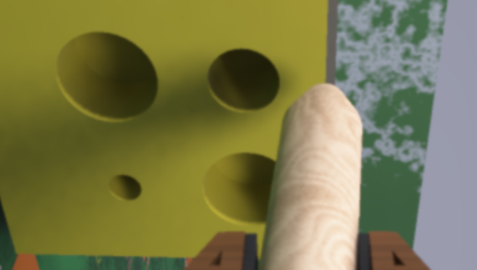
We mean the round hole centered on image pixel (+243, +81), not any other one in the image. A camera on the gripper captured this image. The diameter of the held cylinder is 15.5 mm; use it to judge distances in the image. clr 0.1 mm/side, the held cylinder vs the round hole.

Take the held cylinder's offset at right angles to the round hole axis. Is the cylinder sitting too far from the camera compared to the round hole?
No

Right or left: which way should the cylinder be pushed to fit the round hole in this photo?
It should be pushed to the left.

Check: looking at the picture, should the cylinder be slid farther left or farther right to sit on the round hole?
Farther left

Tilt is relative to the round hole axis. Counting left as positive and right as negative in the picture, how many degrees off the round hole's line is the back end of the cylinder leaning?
3°

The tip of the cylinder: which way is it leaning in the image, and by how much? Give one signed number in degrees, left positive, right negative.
-3°

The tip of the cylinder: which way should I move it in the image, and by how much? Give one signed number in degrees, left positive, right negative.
3°

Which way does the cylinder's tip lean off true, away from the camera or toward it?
Toward

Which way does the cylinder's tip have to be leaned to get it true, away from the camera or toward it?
Away
